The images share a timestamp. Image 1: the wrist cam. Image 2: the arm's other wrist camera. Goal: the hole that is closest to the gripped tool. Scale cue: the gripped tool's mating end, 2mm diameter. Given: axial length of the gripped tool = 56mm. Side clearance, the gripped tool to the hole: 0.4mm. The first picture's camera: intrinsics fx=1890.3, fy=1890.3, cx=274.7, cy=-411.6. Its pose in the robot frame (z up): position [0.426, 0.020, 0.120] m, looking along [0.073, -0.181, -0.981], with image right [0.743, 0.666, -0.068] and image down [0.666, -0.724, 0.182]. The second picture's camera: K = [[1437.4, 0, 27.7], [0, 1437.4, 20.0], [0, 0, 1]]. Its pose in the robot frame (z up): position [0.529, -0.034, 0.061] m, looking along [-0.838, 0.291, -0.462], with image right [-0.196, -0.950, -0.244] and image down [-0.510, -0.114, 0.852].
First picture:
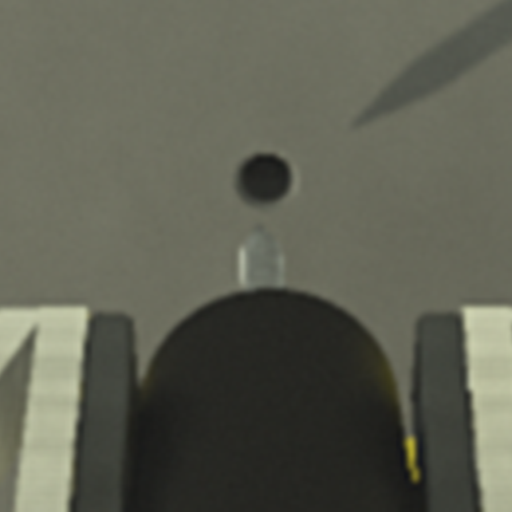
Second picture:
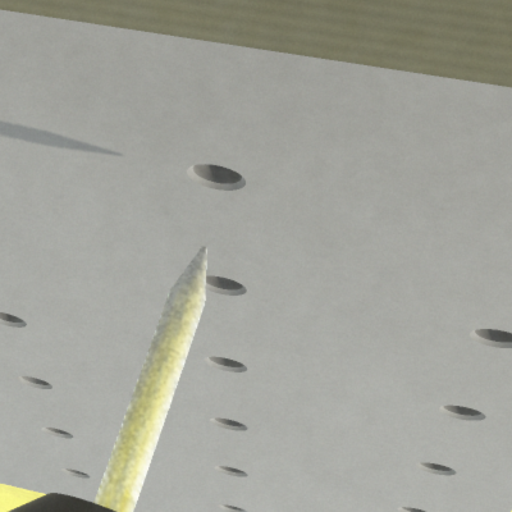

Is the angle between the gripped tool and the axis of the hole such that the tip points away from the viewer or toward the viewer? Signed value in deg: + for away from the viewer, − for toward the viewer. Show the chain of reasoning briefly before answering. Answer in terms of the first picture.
If it were straight, the gripped tool would be seen about 29° from end-on
It's seen about 24° from end-on
Its rear end leans 29 - 24 = 5° toward the viewer, so its tip points away from the viewer
=> 5
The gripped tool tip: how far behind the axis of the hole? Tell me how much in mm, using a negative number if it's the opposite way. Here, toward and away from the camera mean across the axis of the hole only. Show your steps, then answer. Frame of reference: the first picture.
The first picture: tip at [260, 227], hole at [266, 180]
The second picture: tip at [204, 247], hole at [216, 177]
Let g be the gap along the axis, d the offset away from the first picture's camera, and s the offset to the right in the first picture
s ≈ 0.0 mm
In the first picture it looks 2.3 mm out along the axis: 0.47 g + 0.88 d = 2.3
In the second picture it looks 3.9 mm out along the axis: 0.92 g - 0.27 d - 0.29 s = 3.9
Solving: g = 4.3 mm, d = 0.3 mm
=> 0.3
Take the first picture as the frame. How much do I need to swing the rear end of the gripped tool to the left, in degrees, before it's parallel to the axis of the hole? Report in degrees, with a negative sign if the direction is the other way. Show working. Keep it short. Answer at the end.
Tip at [260, 227]
20 mm back along its center line: [270, 446]
If it were straight, that would be at [222, 485]
The difference has a component of 41.8 px to the right
At about 25.18 px/mm, that's 41.8 / 25.18 = 1.7 mm
Its rear end leans asin(1.7 / 20) = 5° that way, so its tip points to the left
=> 5
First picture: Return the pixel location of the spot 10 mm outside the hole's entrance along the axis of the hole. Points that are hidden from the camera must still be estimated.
[251, 284]
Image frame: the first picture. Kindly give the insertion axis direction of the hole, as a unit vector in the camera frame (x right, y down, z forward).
[0.07, -0.18, 0.98]
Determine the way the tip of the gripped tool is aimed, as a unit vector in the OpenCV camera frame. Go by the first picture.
[-0.03, -0.10, 0.99]
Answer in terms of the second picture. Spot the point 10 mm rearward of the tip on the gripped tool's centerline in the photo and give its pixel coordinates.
[145, 417]
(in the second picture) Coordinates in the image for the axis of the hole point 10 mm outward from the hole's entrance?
[182, 345]
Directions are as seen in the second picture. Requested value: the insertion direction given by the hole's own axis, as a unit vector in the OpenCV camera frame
[0.24, -0.85, 0.46]
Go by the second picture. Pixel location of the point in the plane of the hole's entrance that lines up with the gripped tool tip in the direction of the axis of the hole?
[218, 176]
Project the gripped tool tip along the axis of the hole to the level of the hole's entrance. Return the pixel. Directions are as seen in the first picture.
[266, 184]
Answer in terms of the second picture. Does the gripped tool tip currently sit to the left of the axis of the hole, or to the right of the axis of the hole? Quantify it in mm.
right, 0.1 mm
